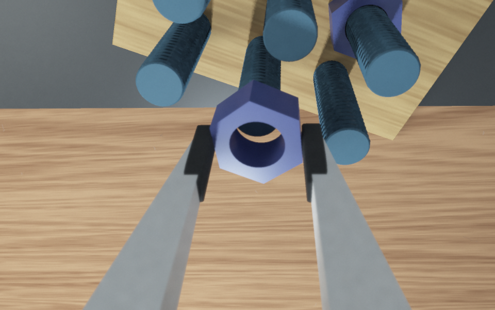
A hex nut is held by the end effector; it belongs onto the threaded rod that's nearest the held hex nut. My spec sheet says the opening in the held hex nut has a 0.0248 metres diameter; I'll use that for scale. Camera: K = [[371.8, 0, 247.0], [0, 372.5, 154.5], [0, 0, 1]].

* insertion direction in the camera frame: [0.08, -0.60, 0.80]
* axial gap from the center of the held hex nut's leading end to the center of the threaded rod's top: 2.6 mm
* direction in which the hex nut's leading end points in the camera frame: [0.10, -0.60, 0.80]
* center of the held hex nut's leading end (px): (260, 121)
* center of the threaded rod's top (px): (256, 117)
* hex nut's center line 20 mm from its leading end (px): (257, 145)
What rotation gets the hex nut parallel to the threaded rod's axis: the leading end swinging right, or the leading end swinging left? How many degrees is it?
left, 1°
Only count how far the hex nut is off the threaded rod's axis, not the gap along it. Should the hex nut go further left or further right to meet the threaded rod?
left
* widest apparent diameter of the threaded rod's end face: 44 px
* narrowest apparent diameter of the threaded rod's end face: 38 px
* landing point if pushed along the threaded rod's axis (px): (260, 118)
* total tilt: 1°
